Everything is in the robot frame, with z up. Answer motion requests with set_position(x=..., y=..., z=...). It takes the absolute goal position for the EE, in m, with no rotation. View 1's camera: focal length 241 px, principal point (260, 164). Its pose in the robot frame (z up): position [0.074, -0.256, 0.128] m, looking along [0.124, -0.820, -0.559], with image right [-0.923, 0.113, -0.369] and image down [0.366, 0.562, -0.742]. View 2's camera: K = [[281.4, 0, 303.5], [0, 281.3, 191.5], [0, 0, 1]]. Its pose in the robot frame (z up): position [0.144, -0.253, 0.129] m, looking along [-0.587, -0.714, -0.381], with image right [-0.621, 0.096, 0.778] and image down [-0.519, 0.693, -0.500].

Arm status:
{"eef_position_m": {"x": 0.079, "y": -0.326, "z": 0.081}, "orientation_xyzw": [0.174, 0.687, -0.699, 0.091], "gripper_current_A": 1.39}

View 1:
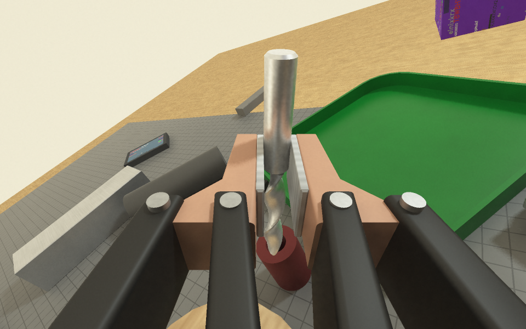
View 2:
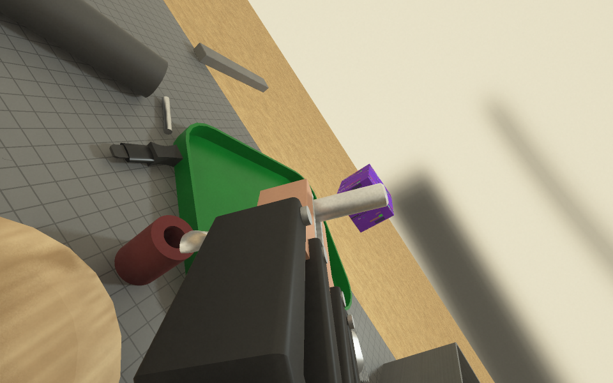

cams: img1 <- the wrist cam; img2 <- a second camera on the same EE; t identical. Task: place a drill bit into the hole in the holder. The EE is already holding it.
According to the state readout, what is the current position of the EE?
{"x": 0.079, "y": -0.326, "z": 0.081}
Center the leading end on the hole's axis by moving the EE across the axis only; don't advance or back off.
set_position(x=0.079, y=-0.334, z=0.081)
